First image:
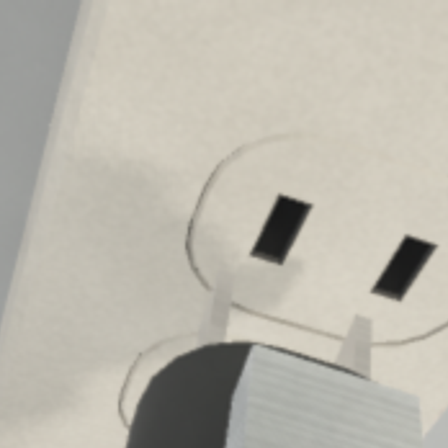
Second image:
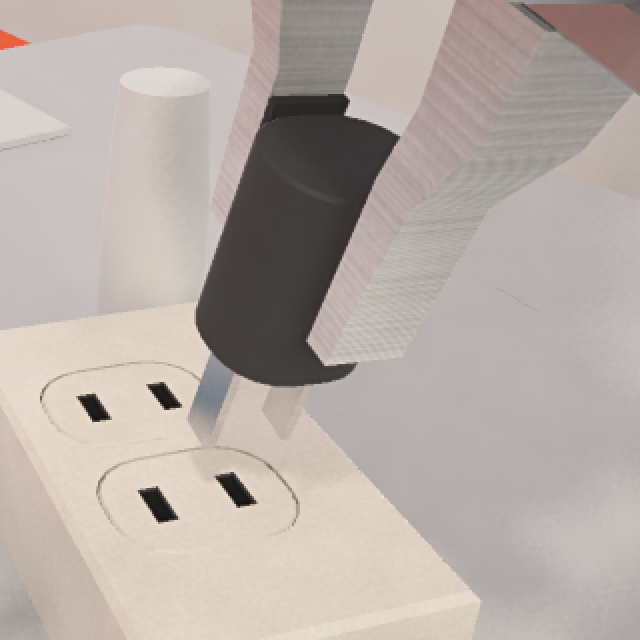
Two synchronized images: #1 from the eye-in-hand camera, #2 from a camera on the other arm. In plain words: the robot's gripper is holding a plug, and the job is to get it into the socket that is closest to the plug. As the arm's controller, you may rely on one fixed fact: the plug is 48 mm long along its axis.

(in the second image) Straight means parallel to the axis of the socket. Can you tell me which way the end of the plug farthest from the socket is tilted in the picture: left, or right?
Right
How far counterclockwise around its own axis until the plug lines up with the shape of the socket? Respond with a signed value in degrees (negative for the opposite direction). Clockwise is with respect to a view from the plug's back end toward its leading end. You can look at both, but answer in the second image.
-3
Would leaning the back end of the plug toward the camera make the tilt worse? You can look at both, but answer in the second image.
Yes
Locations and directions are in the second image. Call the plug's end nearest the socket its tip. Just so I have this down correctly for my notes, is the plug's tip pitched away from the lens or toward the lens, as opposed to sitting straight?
Away
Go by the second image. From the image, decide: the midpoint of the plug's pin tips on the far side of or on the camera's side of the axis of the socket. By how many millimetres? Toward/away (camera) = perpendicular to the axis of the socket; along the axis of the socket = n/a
Far side, 2.5 mm
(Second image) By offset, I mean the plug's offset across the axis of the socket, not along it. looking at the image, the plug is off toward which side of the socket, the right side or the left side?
the right side
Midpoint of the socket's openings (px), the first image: (342, 250)
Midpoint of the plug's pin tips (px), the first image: (285, 320)
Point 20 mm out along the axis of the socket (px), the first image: (338, 416)
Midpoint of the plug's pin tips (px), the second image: (237, 430)
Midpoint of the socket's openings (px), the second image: (197, 496)
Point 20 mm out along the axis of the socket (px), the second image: (208, 384)
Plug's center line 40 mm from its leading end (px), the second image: (326, 209)
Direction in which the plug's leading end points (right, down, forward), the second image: [-0.17, 0.77, 0.62]
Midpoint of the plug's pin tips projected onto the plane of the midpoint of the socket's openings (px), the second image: (230, 491)
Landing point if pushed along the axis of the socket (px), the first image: (290, 232)
